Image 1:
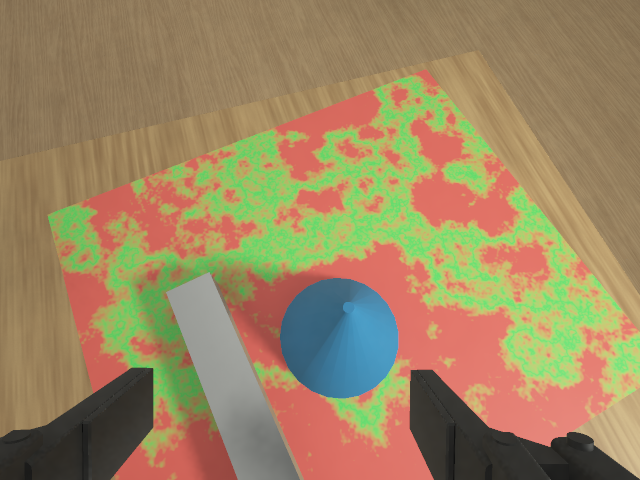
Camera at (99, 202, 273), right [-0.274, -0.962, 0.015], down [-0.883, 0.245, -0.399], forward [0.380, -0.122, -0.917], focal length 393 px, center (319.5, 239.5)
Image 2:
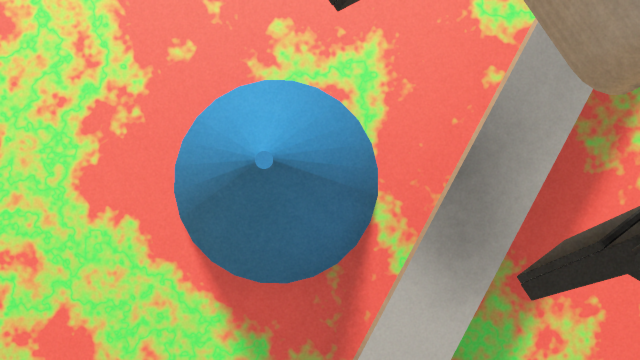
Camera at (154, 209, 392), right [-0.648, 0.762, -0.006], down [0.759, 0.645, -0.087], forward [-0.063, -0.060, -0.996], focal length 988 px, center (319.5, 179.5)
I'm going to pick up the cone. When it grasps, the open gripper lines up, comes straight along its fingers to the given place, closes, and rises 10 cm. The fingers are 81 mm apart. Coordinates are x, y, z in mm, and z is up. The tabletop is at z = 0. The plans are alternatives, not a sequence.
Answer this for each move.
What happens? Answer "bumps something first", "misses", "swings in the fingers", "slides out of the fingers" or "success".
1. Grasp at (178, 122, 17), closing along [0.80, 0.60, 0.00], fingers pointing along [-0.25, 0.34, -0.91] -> misses
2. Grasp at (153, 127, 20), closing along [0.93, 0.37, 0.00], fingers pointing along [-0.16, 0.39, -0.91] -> misses
